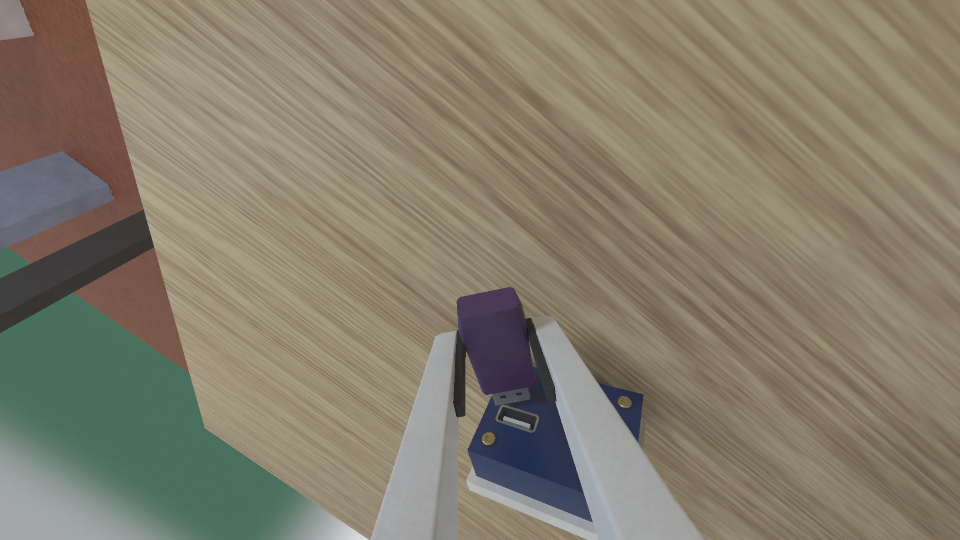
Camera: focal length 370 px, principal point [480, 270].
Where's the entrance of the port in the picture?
[517, 418]

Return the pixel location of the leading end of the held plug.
[511, 396]

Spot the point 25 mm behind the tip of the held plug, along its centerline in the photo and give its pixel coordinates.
[501, 359]

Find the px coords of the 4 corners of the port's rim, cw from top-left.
[502, 406], [537, 417], [532, 431], [497, 419]

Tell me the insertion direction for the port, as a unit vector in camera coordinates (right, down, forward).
[0.15, 0.78, 0.60]

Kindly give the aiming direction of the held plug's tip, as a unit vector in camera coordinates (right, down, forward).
[0.18, 0.68, 0.71]

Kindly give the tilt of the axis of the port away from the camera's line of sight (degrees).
31

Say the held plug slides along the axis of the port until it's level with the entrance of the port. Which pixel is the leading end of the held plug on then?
[513, 407]

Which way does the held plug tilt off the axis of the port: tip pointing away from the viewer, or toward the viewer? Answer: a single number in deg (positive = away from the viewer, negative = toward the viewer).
8

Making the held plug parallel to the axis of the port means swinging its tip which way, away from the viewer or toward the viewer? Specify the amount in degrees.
8 degrees toward

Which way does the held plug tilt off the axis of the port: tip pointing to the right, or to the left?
right

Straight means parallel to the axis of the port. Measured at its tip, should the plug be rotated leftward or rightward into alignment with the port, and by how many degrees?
Leftward, 2°

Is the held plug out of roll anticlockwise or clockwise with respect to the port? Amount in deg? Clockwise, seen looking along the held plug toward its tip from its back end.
28 degrees anticlockwise

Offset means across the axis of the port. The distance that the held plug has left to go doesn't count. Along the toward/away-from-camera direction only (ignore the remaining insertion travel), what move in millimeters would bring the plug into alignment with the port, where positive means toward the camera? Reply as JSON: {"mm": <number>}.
{"mm": 4.1}

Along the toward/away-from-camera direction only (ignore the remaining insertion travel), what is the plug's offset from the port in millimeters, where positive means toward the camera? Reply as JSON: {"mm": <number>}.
{"mm": -4.1}
